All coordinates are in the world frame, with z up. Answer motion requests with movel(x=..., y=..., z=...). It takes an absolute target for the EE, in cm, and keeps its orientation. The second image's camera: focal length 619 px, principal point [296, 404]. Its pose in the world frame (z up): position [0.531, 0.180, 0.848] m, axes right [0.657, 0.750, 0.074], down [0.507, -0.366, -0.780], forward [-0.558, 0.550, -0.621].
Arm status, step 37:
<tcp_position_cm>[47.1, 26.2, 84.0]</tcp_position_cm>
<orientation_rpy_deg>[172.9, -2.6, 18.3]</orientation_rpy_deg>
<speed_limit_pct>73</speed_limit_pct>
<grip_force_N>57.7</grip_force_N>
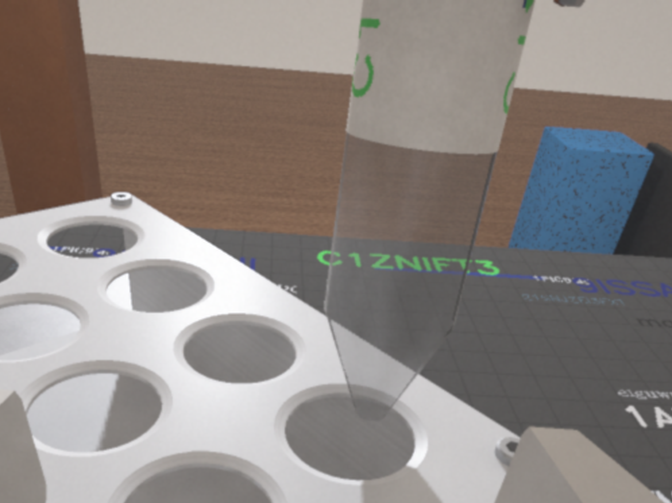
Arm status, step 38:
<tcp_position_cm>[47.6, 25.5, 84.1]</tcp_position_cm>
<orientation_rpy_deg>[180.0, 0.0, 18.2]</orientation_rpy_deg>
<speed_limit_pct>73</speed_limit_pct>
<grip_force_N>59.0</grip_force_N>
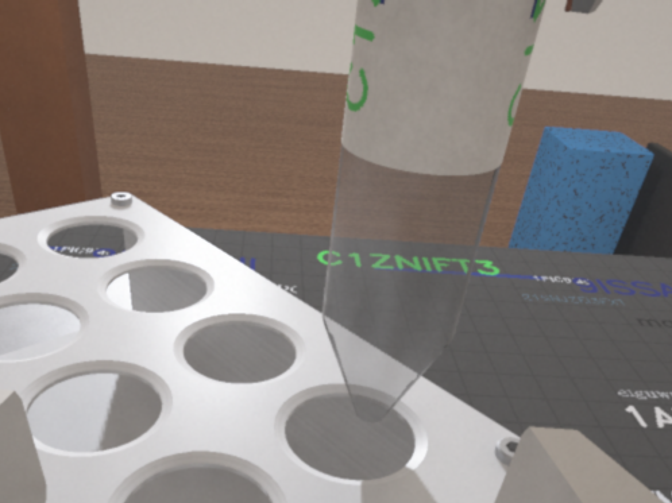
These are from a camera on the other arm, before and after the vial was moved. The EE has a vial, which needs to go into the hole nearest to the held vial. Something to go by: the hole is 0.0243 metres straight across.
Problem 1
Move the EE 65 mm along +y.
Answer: movel(x=47.6, y=32.0, z=84.1)
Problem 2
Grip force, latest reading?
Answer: 59.0 N
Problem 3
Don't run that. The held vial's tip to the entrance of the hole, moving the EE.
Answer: movel(x=47.6, y=25.0, z=83.9)
